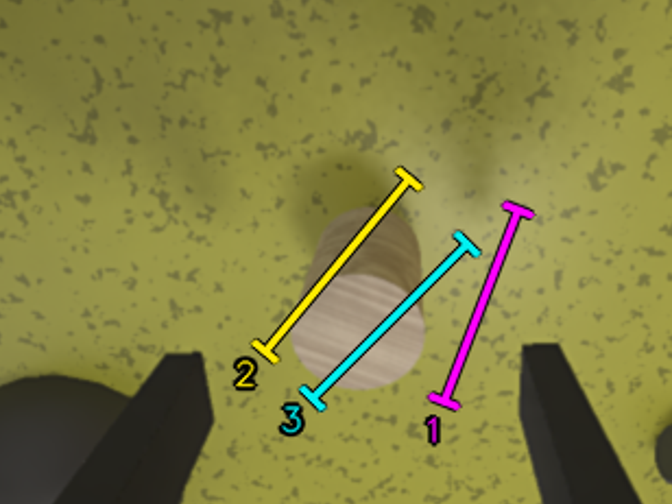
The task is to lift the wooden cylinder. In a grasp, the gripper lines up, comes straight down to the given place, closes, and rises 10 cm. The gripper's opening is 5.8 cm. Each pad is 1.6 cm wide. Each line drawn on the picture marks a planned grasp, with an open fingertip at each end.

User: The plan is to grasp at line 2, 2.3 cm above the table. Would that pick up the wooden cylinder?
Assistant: Yes
